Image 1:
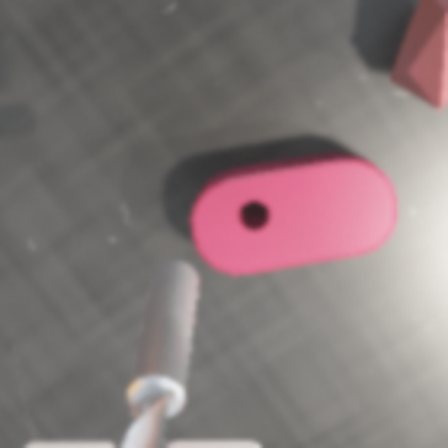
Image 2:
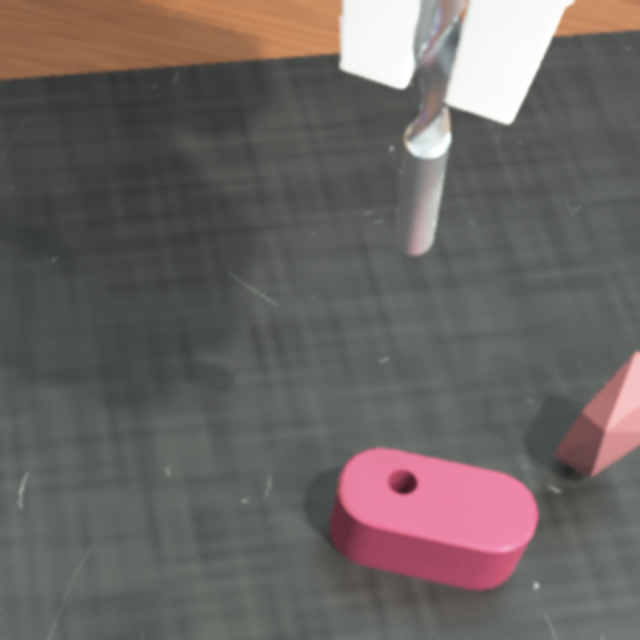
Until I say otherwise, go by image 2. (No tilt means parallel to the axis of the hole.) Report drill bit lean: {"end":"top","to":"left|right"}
{"end":"top","to":"left"}
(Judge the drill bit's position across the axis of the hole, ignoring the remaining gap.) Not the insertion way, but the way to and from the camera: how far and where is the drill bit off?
3.8 mm too far from the camera
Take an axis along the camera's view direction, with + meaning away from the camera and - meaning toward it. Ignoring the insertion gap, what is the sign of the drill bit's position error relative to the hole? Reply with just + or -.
+
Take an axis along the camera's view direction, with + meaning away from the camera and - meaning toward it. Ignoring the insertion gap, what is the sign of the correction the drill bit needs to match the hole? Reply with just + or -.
-
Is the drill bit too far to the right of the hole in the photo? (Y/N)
N
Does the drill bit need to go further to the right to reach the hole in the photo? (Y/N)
Y
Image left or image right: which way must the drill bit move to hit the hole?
Image right
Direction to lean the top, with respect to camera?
Away from the camera.
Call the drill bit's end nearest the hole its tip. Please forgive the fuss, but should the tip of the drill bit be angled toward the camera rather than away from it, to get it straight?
Yes
